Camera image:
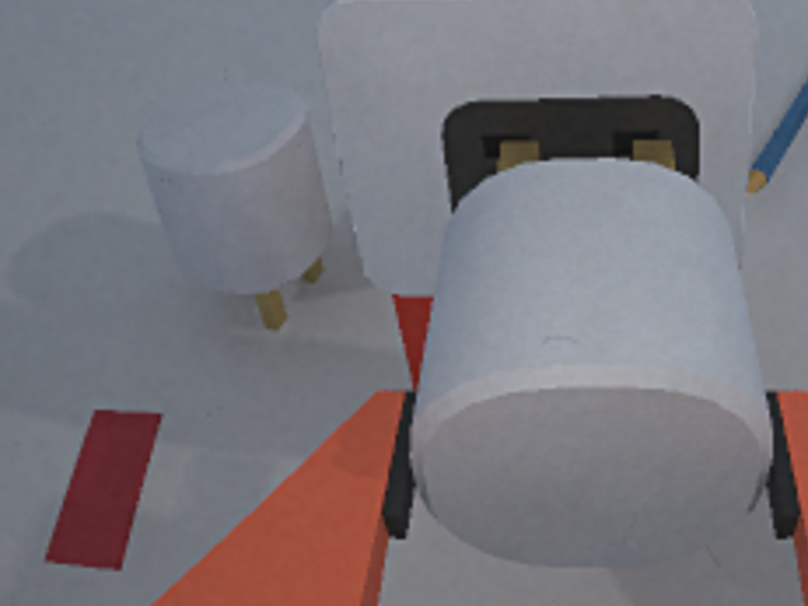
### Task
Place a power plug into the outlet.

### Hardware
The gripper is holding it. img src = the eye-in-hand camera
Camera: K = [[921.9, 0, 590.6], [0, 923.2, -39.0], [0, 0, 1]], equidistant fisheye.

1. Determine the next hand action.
Shift the power plug 2.3 mm left and 1.0 mm away from the camera. Then guide it straight in.
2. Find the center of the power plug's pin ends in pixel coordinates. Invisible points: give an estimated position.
[586, 193]
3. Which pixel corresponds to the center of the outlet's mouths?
[573, 191]
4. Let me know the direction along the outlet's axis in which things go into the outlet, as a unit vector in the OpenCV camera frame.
[-0.01, -0.39, 0.92]
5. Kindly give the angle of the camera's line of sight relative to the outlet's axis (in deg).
37
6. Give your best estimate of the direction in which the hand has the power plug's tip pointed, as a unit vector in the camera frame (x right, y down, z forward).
[-0.02, -0.39, 0.92]
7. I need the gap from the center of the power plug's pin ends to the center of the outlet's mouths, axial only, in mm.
1.7
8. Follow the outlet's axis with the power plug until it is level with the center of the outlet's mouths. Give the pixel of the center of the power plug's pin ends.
[586, 187]
